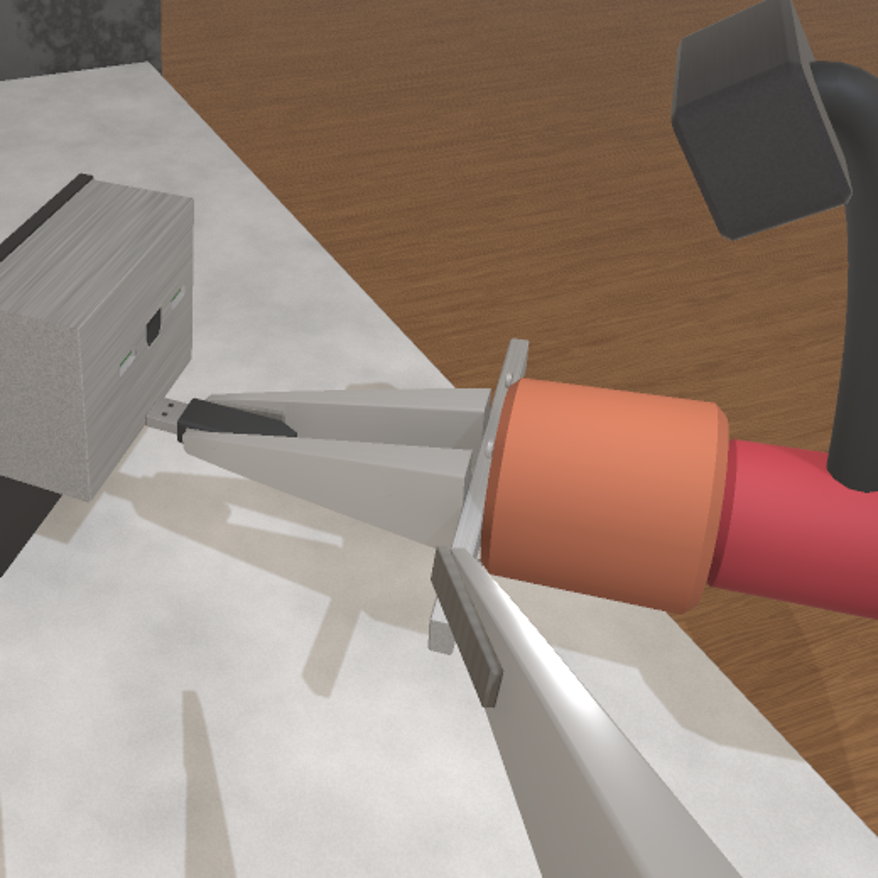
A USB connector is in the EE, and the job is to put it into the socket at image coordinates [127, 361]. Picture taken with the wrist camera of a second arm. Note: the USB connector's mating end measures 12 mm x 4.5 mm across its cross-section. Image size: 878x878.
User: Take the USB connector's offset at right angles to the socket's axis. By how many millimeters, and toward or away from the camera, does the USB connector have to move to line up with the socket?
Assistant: 5.2 mm toward the camera.

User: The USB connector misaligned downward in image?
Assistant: Yes
